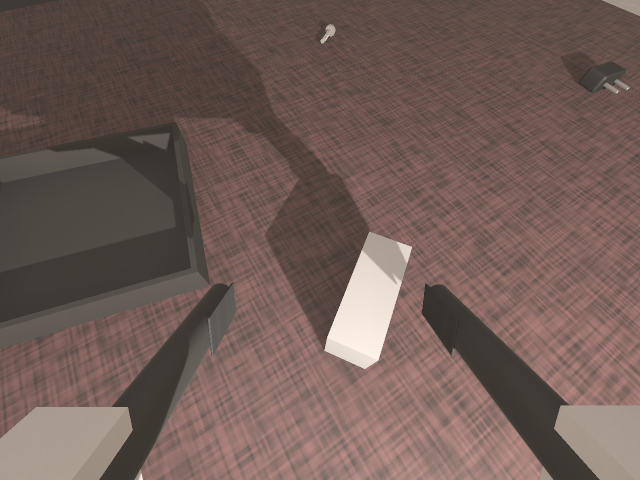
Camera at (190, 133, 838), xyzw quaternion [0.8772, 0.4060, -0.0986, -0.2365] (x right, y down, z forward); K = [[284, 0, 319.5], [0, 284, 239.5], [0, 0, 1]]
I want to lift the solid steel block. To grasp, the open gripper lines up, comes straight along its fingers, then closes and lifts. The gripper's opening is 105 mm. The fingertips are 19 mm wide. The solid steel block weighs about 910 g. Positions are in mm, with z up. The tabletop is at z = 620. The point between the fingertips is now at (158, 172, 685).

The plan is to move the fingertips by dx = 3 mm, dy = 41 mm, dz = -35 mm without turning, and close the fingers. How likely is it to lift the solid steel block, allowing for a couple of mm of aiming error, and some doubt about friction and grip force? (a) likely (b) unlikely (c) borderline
a

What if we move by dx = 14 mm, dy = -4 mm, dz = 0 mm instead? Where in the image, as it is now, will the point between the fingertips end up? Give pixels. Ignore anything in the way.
(341, 322)

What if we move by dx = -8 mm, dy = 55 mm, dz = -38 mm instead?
(375, 259)

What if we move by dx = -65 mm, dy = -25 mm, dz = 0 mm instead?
(228, 244)

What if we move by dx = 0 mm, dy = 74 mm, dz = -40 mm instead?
(399, 254)

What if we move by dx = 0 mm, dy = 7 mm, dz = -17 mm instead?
(337, 299)

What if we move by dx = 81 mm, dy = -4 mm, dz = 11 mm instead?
(452, 441)

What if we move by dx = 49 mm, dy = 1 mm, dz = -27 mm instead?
(385, 375)

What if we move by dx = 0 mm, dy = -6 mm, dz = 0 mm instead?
(321, 305)
